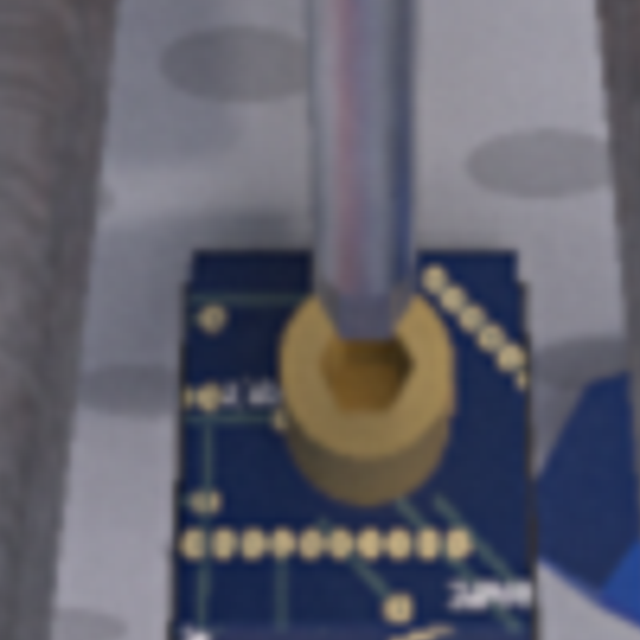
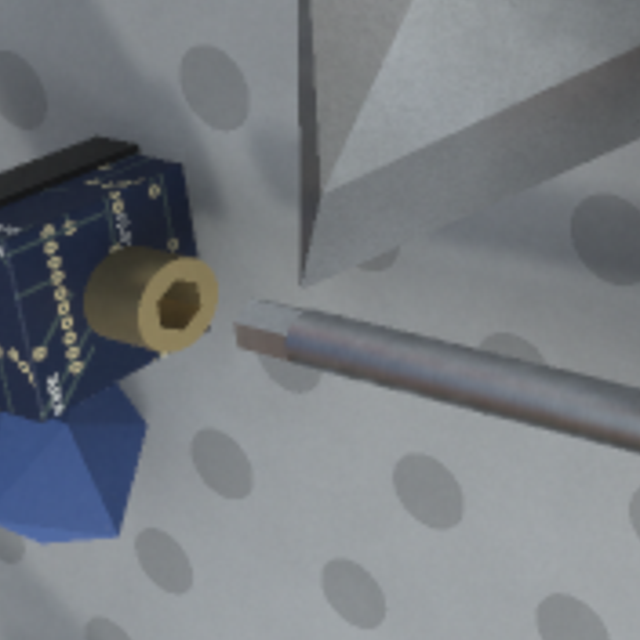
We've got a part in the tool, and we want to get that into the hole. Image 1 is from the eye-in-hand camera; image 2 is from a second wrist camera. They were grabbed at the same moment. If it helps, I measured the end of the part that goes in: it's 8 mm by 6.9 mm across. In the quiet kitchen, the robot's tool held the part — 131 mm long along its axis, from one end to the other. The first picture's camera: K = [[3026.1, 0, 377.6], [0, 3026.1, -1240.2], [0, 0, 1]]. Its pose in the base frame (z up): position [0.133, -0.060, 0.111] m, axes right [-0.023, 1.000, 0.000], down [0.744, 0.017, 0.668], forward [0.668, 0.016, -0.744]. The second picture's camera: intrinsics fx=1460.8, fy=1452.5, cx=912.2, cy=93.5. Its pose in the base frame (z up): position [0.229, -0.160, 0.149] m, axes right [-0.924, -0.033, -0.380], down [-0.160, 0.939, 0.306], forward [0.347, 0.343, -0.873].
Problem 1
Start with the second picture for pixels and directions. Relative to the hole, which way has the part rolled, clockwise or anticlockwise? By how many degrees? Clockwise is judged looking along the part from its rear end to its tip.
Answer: 0 degrees

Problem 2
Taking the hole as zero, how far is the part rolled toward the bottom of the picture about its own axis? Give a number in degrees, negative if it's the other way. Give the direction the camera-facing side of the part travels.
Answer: 0

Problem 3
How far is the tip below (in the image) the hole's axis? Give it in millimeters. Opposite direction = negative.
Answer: 0.0

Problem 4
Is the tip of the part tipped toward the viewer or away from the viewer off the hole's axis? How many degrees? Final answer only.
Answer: 0 degrees
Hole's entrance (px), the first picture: (366, 364)
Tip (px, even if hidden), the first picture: (365, 296)
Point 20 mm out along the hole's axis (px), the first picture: (365, 263)
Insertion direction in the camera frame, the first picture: [0.00, 0.74, 0.67]
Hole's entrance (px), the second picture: (179, 305)
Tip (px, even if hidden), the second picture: (252, 323)
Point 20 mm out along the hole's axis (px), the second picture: (286, 332)
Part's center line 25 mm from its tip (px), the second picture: (393, 359)
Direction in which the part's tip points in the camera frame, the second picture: [-0.92, -0.14, 0.35]
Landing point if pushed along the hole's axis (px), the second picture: (179, 305)
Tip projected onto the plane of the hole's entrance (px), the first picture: (366, 364)
